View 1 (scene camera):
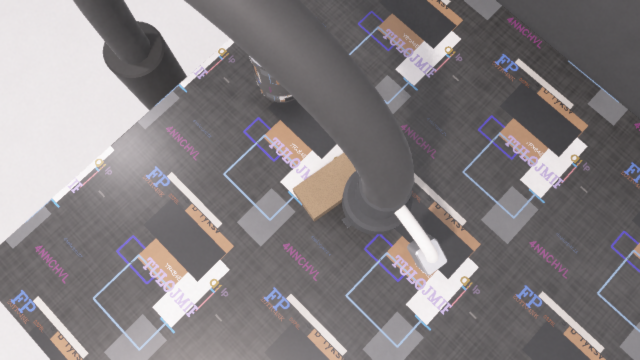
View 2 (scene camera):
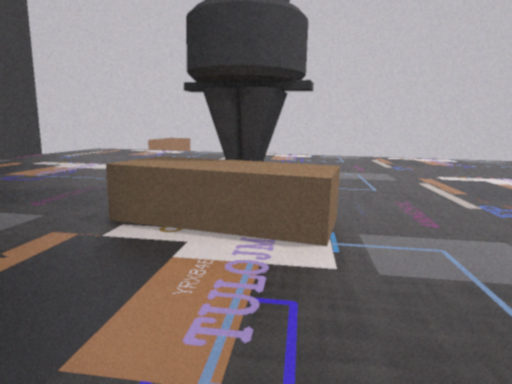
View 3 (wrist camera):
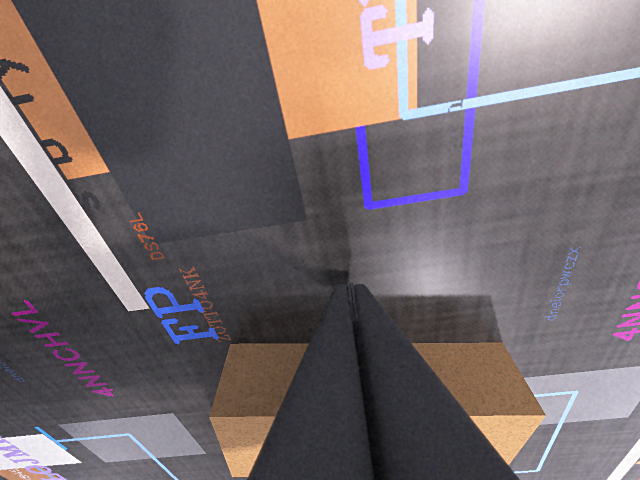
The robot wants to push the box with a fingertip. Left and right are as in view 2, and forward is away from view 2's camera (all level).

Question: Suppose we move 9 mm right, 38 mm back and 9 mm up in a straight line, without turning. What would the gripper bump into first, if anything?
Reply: The box
